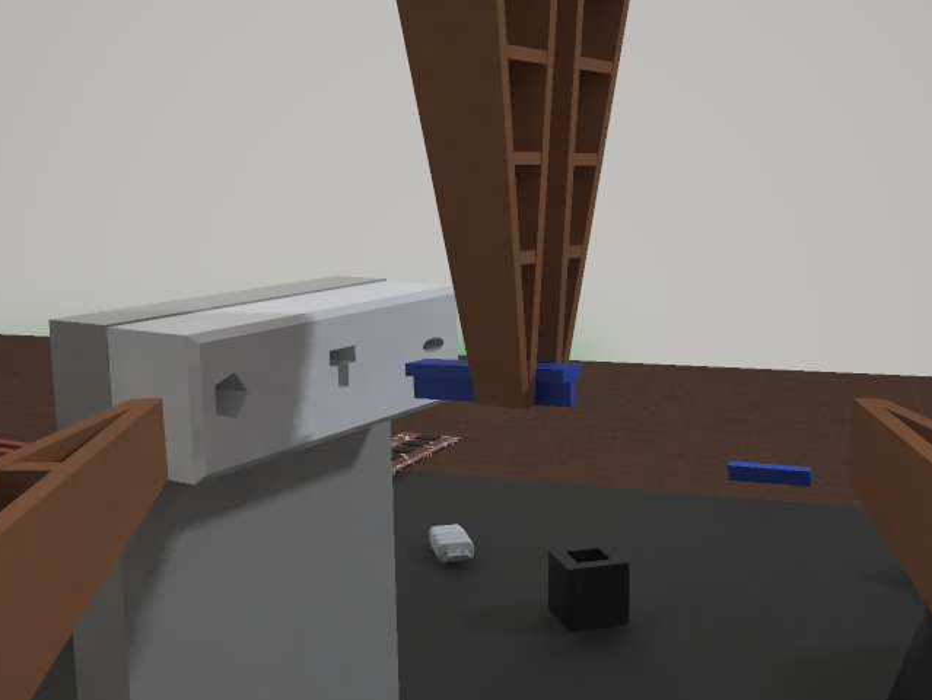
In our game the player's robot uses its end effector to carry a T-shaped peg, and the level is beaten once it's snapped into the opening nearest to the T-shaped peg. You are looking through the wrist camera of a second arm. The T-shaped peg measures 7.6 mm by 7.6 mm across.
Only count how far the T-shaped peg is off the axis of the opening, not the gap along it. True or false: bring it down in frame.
False
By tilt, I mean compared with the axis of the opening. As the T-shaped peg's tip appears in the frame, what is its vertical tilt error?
Tip tilted down
